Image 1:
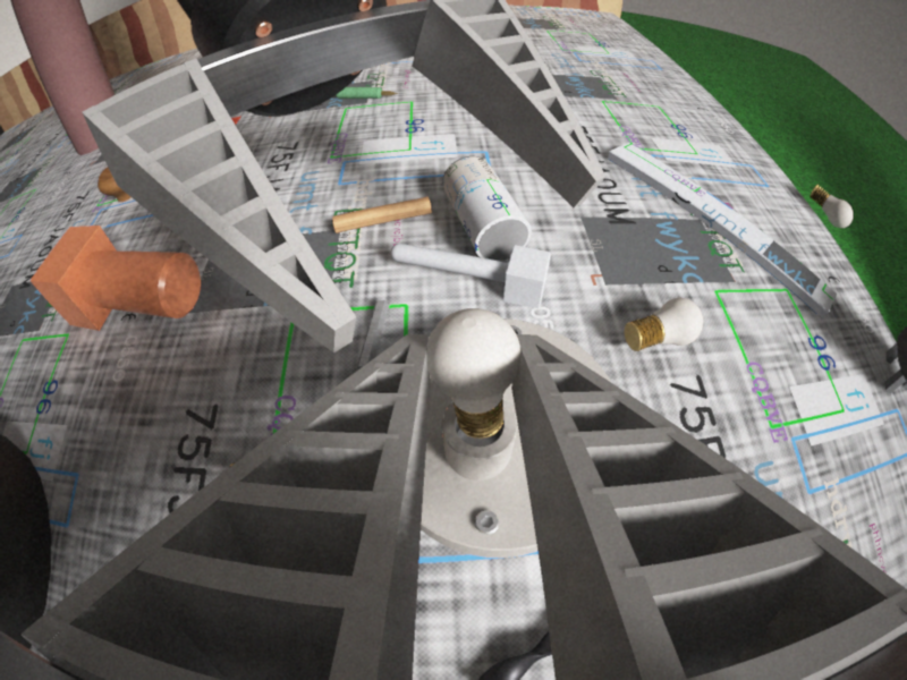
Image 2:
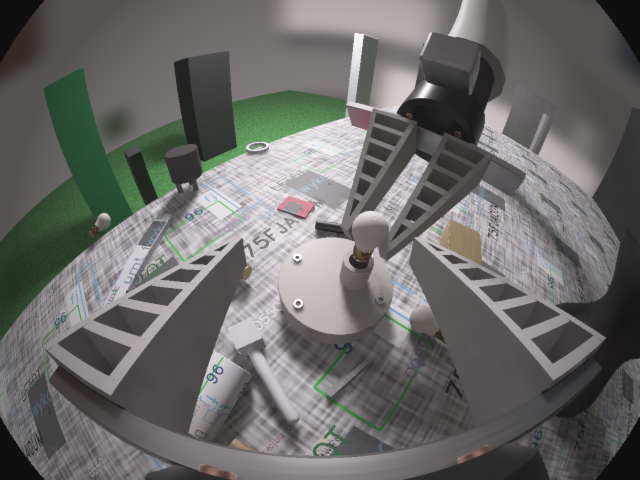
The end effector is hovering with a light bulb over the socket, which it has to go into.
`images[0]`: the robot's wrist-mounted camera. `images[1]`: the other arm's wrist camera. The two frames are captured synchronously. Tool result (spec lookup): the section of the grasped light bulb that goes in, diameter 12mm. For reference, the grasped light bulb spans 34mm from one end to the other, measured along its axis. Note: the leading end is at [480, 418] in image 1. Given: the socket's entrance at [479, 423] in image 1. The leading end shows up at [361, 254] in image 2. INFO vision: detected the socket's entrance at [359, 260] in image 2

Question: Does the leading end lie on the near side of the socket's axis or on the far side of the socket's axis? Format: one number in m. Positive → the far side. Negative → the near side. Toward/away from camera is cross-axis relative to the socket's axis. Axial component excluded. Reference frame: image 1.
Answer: -0.0010
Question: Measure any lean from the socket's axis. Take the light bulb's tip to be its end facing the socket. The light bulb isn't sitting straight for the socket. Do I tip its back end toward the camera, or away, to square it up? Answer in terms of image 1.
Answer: Toward
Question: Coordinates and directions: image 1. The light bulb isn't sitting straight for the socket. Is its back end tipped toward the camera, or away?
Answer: Away
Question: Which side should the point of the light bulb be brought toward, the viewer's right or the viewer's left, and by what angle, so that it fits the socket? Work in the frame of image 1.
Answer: The viewer's left, 5°
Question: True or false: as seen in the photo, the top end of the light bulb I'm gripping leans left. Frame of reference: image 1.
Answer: True
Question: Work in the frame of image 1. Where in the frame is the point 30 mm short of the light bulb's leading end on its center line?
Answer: [471, 338]
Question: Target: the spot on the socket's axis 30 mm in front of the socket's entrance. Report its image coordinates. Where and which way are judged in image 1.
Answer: [483, 364]
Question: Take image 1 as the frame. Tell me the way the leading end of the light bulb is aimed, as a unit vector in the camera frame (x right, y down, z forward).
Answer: [0.11, 0.67, 0.74]
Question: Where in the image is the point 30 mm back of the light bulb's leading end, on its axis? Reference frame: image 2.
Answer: [372, 223]
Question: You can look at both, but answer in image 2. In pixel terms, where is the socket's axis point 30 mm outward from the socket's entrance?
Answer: [369, 225]
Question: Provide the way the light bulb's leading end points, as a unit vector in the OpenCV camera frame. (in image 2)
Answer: [-0.04, 0.57, 0.82]
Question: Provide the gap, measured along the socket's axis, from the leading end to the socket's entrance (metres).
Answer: 0.0054 m
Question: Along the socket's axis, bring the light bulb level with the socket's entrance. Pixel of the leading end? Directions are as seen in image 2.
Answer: [359, 259]
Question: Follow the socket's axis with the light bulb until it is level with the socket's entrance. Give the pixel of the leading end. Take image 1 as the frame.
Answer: [479, 427]
